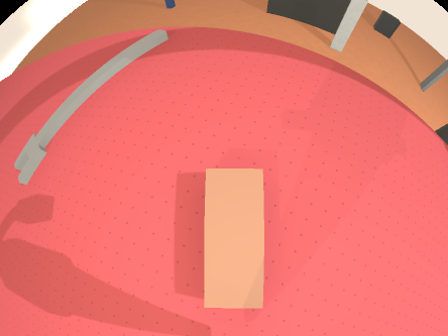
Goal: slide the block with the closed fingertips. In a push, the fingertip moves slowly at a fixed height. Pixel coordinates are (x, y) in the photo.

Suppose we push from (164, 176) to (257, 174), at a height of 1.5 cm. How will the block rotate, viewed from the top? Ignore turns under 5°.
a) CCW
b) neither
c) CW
c
